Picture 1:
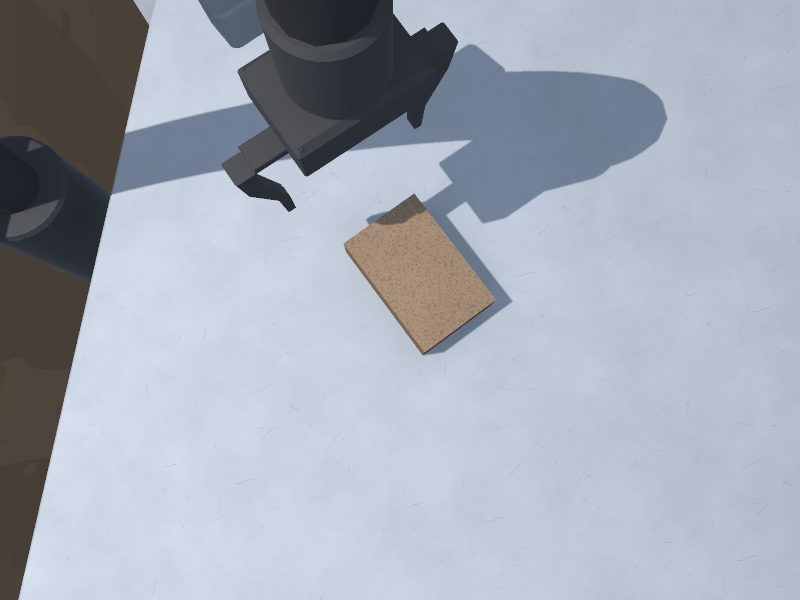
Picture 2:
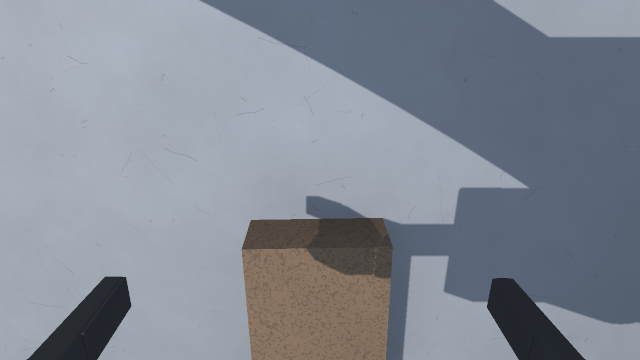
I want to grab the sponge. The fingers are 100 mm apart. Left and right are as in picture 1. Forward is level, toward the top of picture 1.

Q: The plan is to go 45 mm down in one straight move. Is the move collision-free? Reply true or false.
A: true
